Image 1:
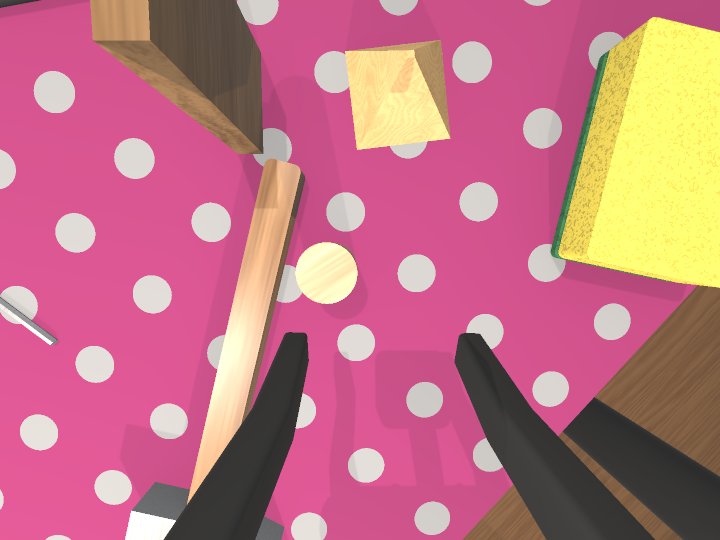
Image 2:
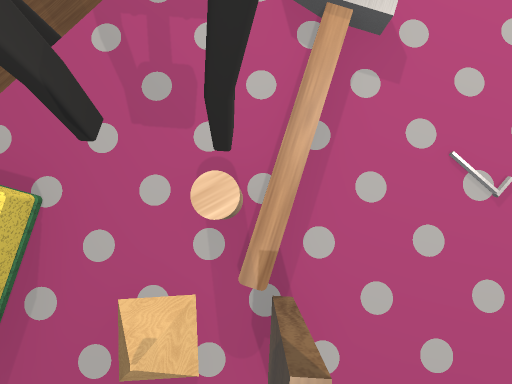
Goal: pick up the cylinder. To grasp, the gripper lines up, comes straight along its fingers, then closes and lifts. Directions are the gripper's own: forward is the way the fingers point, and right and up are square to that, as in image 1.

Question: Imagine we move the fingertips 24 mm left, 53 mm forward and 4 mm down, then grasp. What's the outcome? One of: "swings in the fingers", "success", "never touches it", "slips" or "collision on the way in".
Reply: success

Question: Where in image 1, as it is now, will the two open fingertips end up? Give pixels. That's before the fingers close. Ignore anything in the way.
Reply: (273, 286) and (375, 287)

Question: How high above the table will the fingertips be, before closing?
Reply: 25 mm

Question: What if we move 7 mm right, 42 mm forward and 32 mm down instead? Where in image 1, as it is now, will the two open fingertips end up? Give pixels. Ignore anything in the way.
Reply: (337, 347) and (437, 347)

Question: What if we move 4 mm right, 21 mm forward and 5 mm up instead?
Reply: (325, 302) and (453, 303)
